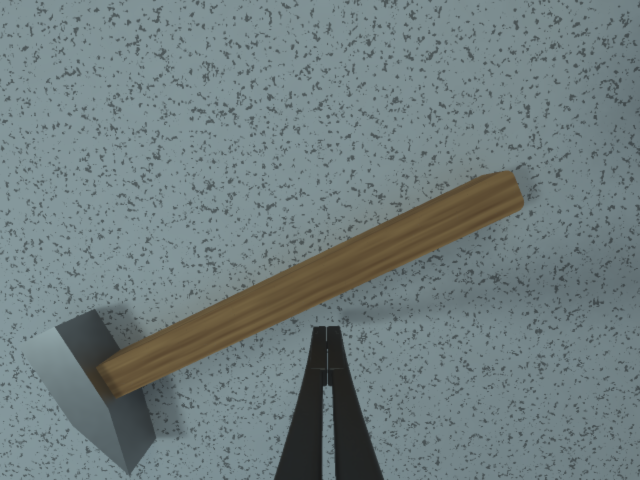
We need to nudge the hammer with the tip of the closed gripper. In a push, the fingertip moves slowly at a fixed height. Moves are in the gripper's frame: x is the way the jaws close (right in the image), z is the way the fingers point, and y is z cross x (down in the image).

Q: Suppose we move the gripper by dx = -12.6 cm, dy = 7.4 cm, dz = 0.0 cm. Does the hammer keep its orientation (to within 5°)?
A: No

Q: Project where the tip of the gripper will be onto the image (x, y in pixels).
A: (111, 453)

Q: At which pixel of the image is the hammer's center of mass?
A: (123, 366)

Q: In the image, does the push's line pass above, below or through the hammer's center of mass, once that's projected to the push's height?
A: Below it
